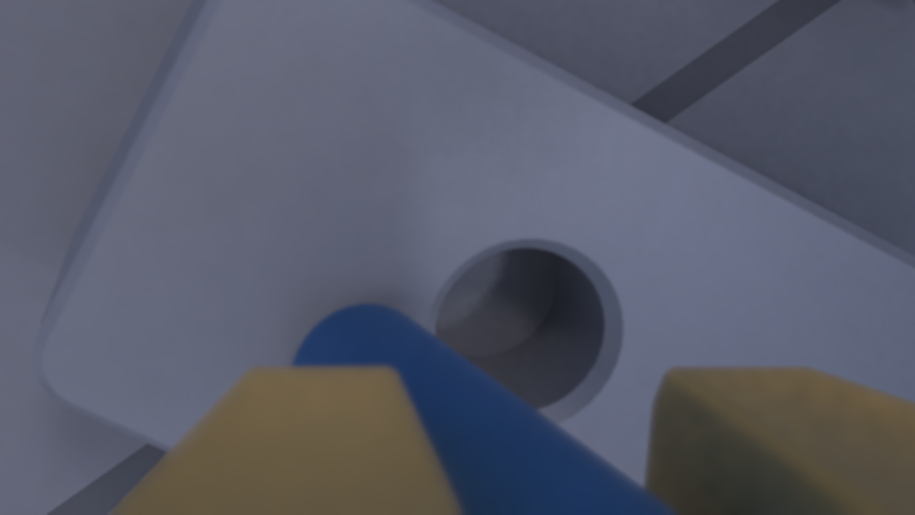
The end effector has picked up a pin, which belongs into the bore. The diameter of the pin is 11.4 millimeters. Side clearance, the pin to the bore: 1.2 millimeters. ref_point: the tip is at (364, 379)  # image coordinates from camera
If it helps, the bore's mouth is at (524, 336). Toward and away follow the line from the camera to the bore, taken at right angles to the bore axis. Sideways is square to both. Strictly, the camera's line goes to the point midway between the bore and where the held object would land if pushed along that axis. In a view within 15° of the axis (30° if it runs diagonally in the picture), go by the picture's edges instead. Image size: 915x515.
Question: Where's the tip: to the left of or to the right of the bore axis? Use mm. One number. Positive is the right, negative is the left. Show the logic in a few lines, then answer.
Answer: Tip at (364, 379), bore at (524, 336)
Gap along the axis ≈ 3.2 mm
Pushed straight in, it lands at (357, 361)
Its miss has a component of 156.2 px to the left
Scale that way ≈ 12.84 px/mm
Offset = 156.2 / 12.84 = 12.2 mm
Answer: -12.2
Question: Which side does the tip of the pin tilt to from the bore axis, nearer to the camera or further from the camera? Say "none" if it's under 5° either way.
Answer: none
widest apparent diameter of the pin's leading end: 154 px
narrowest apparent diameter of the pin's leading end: 143 px
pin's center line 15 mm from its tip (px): (435, 454)
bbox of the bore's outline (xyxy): [438, 252, 609, 419]
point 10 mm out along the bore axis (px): (572, 394)
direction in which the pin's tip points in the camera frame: [-0.19, -0.01, 0.98]
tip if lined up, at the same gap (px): (538, 353)
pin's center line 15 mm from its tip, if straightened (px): (407, 489)
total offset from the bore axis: 13.3 mm
